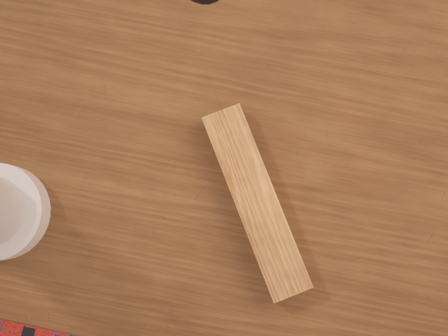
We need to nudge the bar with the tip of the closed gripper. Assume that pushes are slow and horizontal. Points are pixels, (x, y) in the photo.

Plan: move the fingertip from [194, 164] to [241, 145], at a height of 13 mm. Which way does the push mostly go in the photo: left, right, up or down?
right

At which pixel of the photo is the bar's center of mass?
[255, 201]

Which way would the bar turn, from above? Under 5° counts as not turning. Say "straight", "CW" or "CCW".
CW
